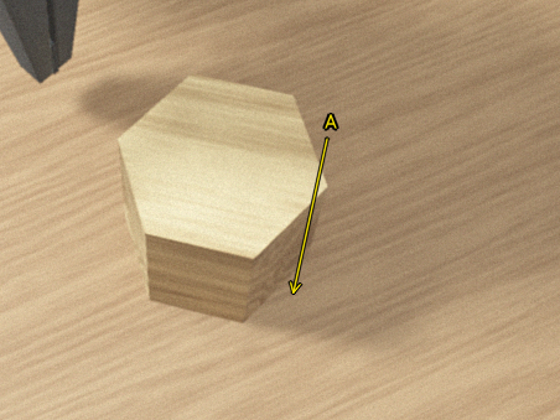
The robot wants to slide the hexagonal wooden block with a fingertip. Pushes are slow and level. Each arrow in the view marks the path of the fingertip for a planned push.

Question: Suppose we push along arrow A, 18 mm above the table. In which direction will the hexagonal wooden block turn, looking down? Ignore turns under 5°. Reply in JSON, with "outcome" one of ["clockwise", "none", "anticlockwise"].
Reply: {"outcome": "clockwise"}

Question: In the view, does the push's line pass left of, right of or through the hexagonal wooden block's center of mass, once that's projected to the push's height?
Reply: Right of it

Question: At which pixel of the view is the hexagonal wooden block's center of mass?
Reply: (217, 202)

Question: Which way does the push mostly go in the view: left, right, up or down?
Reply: down
